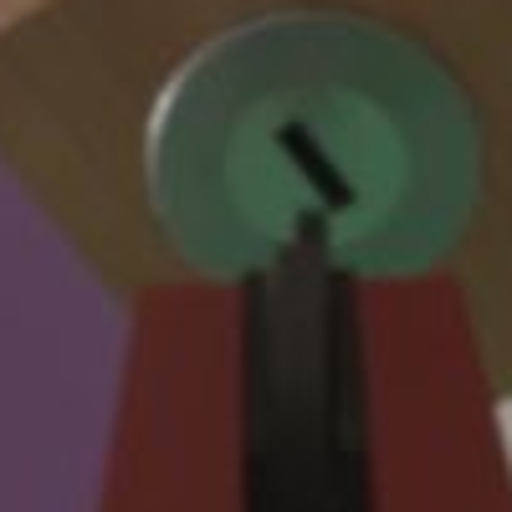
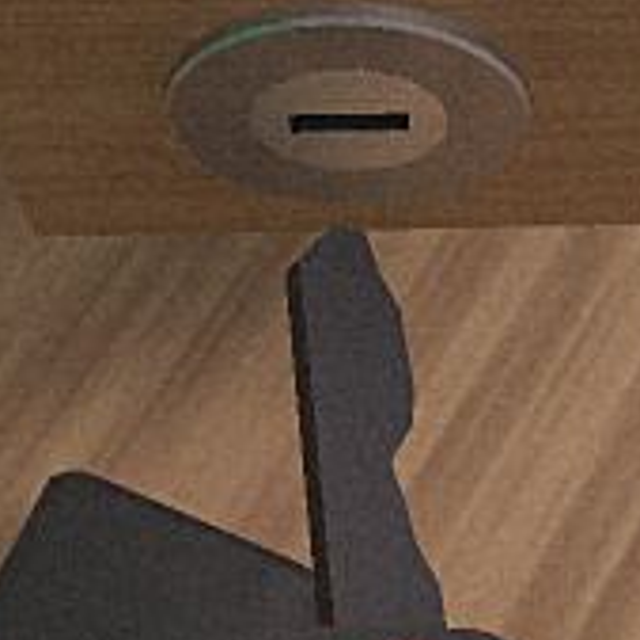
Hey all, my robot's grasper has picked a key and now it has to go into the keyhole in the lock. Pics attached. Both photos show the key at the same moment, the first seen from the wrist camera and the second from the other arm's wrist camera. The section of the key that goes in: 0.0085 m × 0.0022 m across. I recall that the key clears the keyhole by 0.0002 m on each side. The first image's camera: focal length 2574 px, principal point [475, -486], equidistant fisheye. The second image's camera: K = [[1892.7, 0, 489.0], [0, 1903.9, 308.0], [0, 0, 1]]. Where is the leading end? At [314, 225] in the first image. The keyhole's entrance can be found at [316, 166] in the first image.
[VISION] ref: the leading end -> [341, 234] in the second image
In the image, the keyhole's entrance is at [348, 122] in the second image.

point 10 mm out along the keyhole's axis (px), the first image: [318, 221]
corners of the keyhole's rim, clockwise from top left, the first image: [270, 133], [297, 116], [361, 198], [334, 215]
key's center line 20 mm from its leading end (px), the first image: [310, 320]
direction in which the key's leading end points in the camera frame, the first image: [-0.05, -0.07, 1.00]
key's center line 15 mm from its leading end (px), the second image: [363, 434]
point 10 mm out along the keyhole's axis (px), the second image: [346, 244]
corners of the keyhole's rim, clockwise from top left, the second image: [286, 114], [408, 112], [410, 130], [290, 132]
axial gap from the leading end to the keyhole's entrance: 9 mm
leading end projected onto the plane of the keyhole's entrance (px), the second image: [343, 118]
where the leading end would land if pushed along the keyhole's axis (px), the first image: [312, 173]
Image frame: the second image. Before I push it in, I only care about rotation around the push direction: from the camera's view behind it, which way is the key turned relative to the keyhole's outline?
Clockwise
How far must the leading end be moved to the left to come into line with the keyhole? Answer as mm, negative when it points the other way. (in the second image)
0
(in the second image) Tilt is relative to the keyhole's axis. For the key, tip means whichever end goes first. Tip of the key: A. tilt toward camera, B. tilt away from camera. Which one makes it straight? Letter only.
B
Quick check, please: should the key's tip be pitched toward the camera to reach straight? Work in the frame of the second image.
No
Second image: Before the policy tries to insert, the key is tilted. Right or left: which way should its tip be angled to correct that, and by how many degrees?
Right, 7 degrees
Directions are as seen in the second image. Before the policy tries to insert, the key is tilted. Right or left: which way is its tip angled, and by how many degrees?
Left, 7 degrees
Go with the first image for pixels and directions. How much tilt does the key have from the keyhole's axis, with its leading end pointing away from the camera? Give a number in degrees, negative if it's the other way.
7
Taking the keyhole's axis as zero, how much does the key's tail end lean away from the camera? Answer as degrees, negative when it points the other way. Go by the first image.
-7
